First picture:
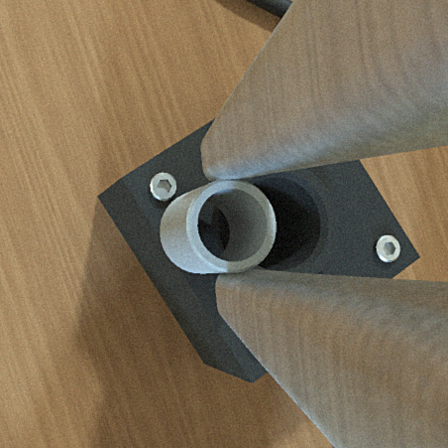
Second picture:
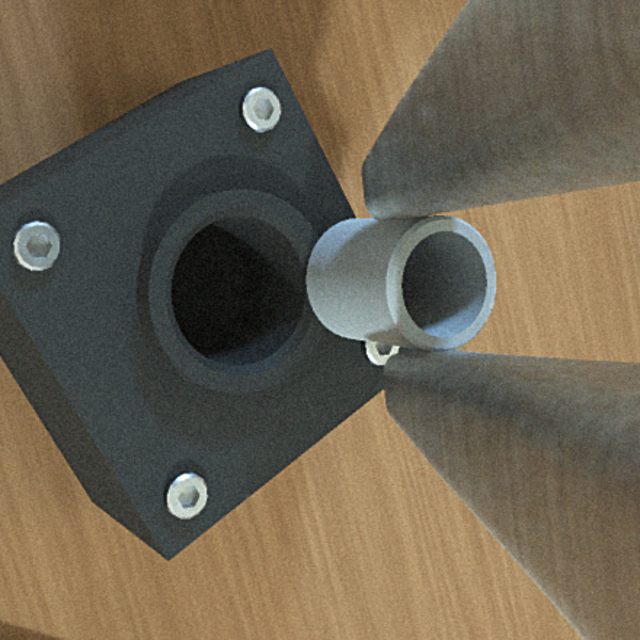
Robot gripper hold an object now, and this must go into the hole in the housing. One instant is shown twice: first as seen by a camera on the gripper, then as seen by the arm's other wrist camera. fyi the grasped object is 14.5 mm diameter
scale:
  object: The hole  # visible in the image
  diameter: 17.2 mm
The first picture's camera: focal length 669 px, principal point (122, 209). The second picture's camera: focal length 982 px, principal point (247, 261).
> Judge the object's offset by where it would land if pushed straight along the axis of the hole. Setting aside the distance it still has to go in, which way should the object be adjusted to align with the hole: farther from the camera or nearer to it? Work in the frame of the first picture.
Farther

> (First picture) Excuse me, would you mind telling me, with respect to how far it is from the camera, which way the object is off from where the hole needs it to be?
Too near the camera
